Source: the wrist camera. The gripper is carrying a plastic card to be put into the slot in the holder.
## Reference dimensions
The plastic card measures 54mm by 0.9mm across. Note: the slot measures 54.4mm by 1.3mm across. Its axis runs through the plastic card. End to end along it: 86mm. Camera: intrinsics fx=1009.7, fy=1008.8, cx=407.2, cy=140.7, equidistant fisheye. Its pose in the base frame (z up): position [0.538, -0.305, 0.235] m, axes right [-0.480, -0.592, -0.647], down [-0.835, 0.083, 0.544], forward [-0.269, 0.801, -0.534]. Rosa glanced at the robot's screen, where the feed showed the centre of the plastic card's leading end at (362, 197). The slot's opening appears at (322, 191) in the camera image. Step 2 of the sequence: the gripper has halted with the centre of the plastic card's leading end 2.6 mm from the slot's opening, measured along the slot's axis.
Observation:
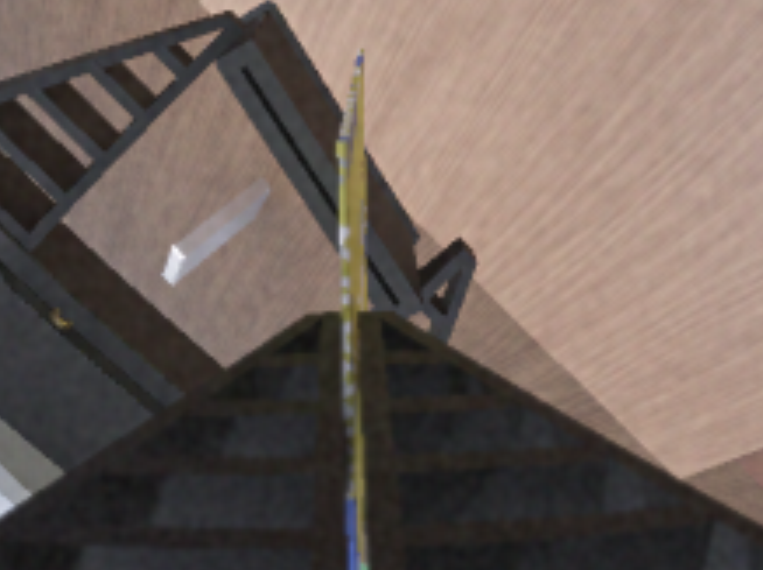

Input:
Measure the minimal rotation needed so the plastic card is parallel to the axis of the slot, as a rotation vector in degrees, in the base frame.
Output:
[-1, -3, -4]
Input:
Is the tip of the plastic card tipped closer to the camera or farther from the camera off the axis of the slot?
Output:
Farther
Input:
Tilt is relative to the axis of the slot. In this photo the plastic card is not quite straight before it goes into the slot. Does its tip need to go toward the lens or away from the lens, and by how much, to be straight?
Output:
Toward the lens, 5°
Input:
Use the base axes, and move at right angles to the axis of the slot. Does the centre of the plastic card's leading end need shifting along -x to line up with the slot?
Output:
No
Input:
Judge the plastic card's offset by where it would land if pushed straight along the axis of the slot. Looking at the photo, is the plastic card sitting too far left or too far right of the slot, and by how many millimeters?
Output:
Too far right, 7.4 mm
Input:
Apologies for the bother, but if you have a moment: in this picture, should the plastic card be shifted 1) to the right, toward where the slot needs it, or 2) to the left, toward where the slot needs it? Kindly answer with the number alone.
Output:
2
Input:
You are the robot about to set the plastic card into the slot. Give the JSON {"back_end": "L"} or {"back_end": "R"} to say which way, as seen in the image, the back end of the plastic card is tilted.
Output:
{"back_end": "L"}
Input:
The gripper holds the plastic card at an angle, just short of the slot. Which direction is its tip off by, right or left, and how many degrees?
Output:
Right, 2 degrees
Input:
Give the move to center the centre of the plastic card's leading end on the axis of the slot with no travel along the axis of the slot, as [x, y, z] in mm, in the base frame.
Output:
[3.9, 3.9, 4.9]
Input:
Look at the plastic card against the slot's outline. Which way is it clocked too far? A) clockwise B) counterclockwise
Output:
A
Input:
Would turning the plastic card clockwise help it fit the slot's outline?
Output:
No.
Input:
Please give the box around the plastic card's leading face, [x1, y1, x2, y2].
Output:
[358, 56, 367, 328]
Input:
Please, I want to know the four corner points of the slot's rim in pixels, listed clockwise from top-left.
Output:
(242, 73), (248, 70), (398, 299), (392, 302)
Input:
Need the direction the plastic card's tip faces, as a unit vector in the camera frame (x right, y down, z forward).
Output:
[-0.03, -0.19, 0.98]
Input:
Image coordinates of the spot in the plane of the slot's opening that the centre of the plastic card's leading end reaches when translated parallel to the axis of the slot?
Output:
(362, 192)
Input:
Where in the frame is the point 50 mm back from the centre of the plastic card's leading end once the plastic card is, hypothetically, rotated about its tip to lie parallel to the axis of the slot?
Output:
(367, 319)
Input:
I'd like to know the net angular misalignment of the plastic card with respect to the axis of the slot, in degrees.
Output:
5 degrees
